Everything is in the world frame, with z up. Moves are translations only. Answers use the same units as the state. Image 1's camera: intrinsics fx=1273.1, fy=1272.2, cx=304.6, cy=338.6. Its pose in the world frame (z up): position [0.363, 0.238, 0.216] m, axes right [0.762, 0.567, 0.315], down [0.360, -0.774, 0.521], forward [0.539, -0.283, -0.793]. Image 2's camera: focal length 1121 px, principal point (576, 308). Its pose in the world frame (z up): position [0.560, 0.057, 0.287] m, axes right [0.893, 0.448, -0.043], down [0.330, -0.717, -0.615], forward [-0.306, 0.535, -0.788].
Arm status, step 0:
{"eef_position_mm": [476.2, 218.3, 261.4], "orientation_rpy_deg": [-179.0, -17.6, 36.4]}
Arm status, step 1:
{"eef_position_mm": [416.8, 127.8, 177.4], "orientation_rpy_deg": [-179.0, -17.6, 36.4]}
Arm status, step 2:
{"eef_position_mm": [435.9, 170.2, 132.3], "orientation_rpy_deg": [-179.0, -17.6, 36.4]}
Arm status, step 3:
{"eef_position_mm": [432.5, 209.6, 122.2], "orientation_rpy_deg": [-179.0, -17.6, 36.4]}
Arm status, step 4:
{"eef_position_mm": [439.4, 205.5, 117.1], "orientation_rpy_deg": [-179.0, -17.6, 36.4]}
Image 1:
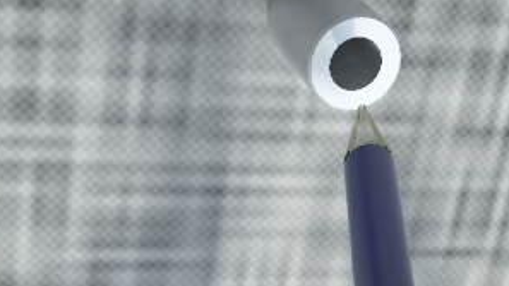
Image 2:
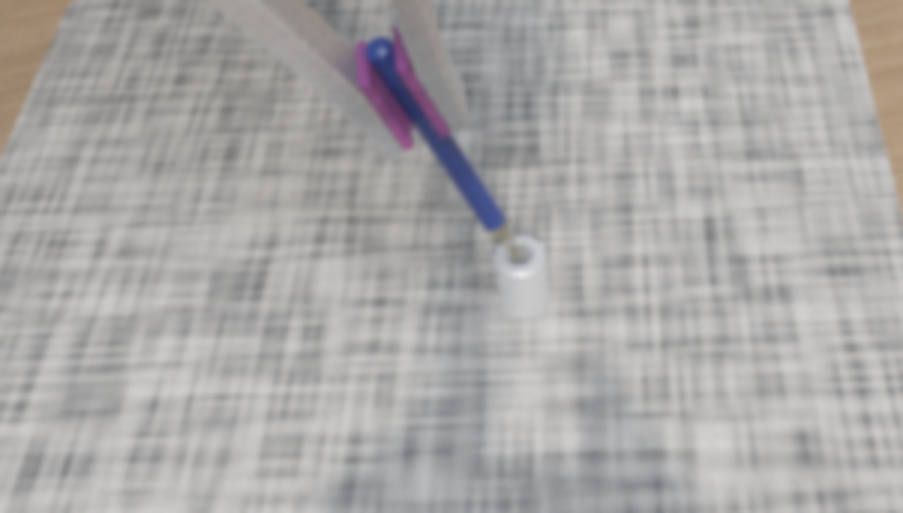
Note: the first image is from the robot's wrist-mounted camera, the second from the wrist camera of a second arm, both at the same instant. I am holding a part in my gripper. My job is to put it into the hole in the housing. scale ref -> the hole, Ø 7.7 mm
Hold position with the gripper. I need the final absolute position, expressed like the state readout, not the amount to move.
[439.4, 205.5, 117.1]

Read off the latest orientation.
[-179.0, -17.6, 36.4]

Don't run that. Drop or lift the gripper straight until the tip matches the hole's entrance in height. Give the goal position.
[439.4, 205.5, 113.6]
